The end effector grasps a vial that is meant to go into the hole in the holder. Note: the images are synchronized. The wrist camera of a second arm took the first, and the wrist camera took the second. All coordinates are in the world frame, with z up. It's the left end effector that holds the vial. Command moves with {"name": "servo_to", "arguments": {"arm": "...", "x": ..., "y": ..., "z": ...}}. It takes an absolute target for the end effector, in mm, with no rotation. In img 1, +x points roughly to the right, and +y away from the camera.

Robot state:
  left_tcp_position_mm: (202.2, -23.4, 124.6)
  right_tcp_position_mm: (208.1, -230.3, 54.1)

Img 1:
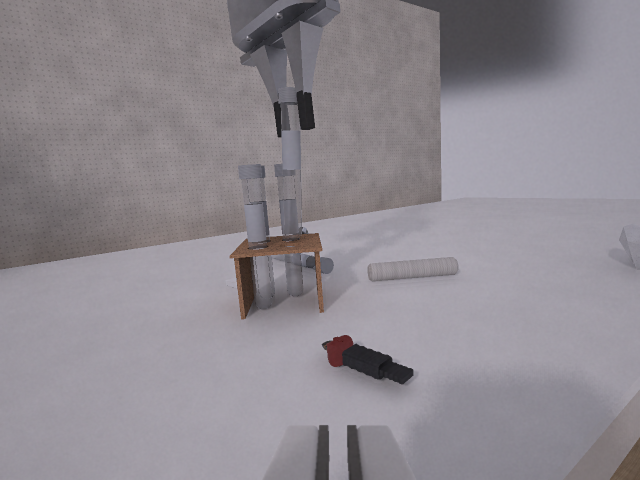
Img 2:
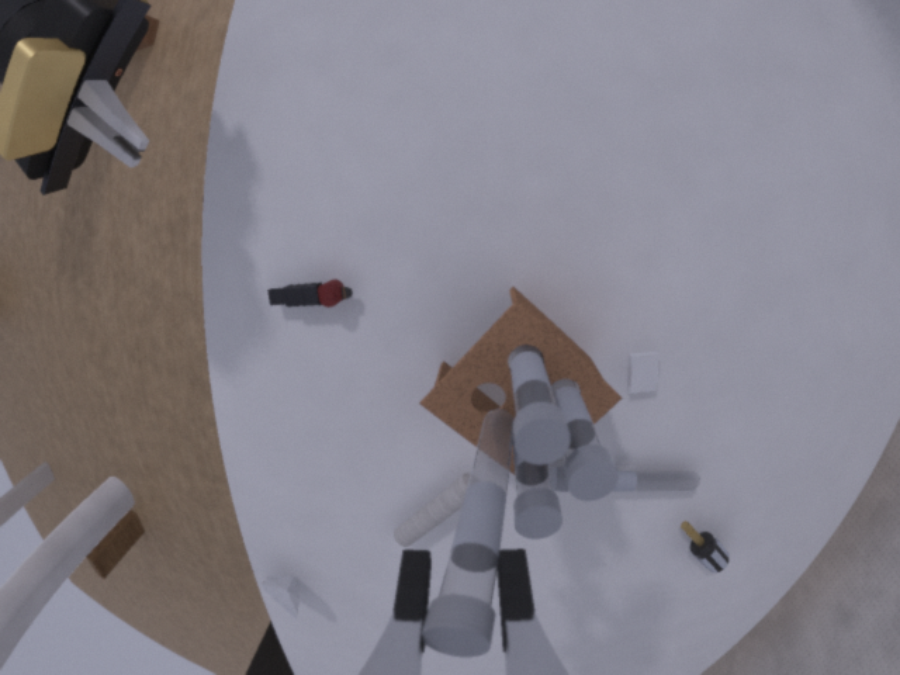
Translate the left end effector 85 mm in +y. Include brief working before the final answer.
Now at (202.2, -23.4, 124.6)
Move by (0.0, 85.0, 0.0)
x: 202.2 + 0.0 = 202.2
y: -23.4 + 85.0 = 61.6
z: 124.6 + 0.0 = 124.6
So: {"name": "servo_to", "arguments": {"arm": "left", "x": 202.2, "y": 61.6, "z": 124.6}}
